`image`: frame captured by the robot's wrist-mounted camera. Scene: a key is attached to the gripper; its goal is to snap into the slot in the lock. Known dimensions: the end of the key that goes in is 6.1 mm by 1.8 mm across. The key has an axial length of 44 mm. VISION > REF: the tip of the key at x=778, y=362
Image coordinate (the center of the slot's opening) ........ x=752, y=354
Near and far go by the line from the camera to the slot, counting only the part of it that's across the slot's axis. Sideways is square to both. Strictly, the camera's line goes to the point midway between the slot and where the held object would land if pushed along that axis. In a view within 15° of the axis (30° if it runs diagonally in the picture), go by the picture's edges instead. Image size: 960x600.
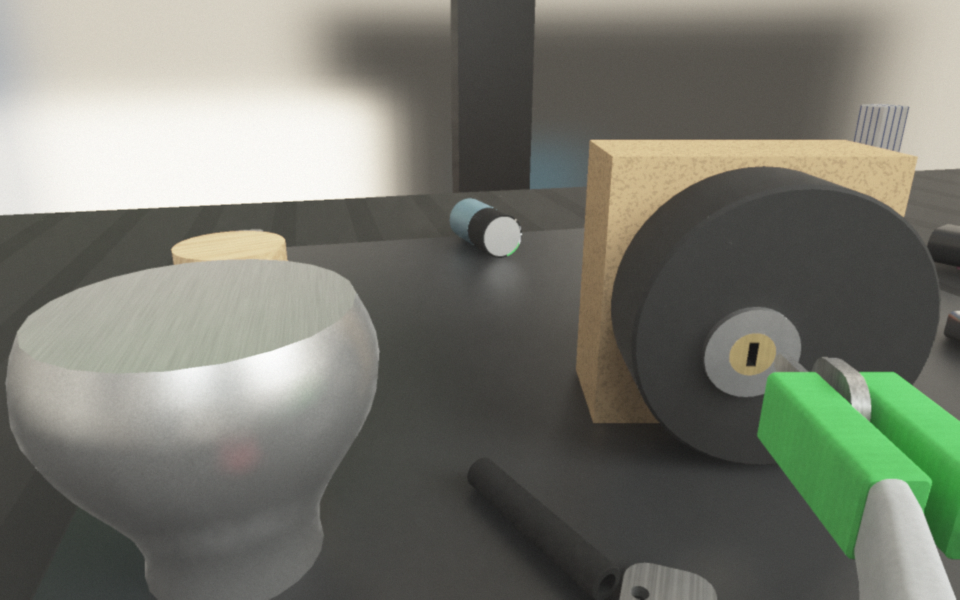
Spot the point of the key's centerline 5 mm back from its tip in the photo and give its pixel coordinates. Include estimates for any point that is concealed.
x=785, y=369

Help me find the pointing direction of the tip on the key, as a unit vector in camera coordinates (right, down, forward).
[0.16, -0.20, 0.97]

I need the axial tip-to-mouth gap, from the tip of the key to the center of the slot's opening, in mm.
20

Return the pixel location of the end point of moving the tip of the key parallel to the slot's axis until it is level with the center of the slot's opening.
x=743, y=327

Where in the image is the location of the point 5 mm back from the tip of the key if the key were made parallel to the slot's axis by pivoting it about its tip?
x=788, y=372

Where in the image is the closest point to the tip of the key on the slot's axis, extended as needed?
x=787, y=392

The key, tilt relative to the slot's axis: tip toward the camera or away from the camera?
away

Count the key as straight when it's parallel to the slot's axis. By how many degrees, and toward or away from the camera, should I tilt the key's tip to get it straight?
13 degrees, toward the camera.

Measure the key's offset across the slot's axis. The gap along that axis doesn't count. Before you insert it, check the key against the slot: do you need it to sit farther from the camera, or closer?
Farther

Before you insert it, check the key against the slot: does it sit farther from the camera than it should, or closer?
Closer

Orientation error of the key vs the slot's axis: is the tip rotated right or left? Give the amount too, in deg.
0 degrees
